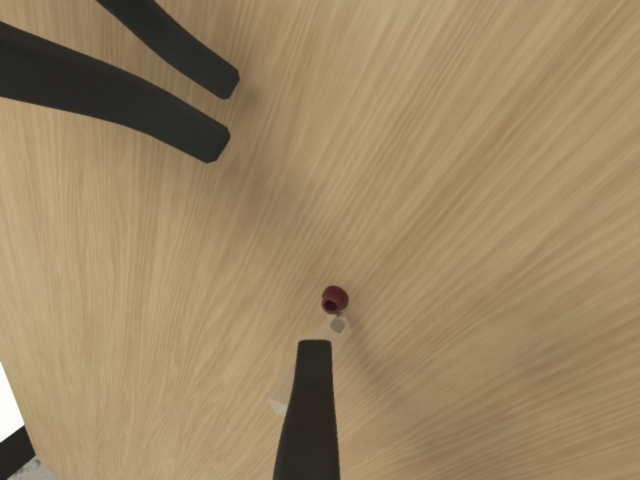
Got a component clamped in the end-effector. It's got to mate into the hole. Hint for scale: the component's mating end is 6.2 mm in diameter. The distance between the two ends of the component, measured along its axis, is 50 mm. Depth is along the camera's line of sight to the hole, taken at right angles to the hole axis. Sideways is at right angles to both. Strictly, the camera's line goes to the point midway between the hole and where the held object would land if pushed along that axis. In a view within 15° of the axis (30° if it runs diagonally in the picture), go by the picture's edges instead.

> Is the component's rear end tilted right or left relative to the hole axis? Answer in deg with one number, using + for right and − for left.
-5

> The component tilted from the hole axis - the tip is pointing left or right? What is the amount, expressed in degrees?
right, 5°

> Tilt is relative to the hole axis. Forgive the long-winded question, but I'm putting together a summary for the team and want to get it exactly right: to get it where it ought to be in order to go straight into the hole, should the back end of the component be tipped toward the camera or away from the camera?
Toward

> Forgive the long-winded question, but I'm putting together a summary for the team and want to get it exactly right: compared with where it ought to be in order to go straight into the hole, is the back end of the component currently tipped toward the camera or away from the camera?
Away

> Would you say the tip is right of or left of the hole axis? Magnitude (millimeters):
right, 7.9 mm
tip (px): (343, 316)
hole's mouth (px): (330, 306)
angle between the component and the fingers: 31°
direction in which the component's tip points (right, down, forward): [0.49, -0.43, 0.76]
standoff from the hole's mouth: 2.4 mm
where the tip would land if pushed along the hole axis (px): (345, 313)
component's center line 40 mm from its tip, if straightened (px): (308, 386)
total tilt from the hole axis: 9°
